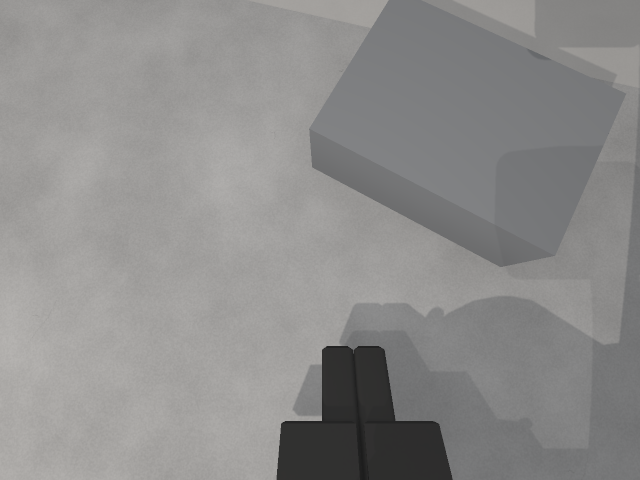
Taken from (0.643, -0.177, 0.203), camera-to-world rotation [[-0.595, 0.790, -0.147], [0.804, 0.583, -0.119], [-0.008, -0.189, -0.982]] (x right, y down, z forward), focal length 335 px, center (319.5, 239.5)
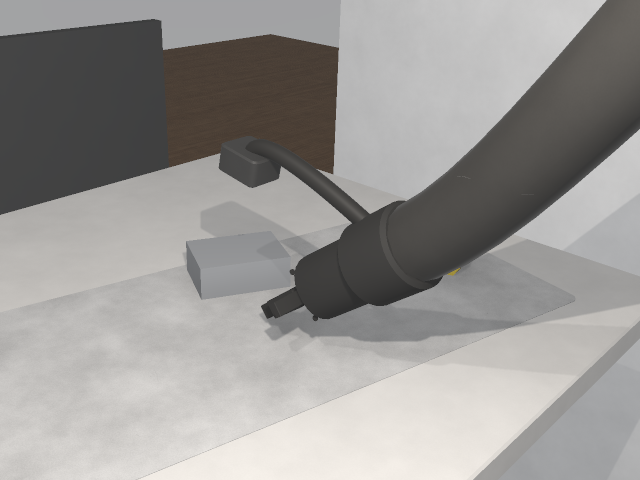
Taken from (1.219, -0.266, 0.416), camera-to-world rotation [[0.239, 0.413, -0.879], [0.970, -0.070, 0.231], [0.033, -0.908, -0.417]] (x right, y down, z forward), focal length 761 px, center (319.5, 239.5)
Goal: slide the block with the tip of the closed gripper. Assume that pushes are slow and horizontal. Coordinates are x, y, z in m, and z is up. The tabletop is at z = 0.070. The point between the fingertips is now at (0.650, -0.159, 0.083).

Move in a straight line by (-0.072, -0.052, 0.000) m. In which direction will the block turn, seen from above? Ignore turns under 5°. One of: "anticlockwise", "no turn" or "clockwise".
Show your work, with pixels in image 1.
The push goes from (352, 353) to (350, 117).
In image 1, it goes mostly up.
The center of mass is at (450, 134). Projected to the push's height, it's at (448, 138).
The push's line passes left of the center of mass.
Pushing up, left of the center of mass, turns it clockwise.
Answer: clockwise
